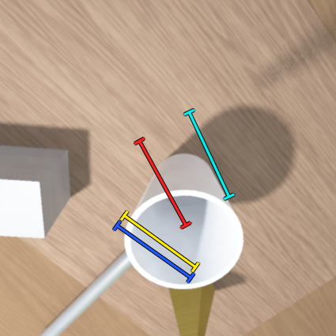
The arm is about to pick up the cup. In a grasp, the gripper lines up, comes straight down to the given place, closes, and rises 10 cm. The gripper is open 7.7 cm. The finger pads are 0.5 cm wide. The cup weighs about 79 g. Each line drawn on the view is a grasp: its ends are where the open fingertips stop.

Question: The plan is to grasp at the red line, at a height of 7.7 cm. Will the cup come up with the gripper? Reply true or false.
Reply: true
